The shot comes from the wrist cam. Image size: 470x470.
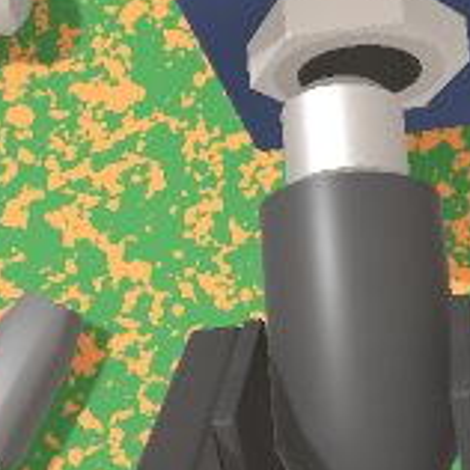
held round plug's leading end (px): [340, 94]
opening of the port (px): [359, 73]
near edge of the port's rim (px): [357, 44]
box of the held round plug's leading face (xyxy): [298, 75, 382, 112]
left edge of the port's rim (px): [297, 78]
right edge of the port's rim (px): [422, 68]
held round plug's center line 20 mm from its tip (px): [355, 256]
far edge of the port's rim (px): [362, 100]
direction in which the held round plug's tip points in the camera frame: [-0.10, -0.96, 0.25]
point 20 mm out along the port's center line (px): [375, 235]
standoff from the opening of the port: 2 mm
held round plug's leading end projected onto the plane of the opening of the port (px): [339, 77]
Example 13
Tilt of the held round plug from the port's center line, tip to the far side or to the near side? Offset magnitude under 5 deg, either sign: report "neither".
neither
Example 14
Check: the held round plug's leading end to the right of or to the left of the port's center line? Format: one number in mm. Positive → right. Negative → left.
-2
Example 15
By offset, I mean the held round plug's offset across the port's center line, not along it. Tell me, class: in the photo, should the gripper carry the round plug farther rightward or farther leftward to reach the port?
It should carry it farther rightward.
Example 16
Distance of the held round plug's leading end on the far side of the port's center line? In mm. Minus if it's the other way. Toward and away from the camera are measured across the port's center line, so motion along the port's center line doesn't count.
1
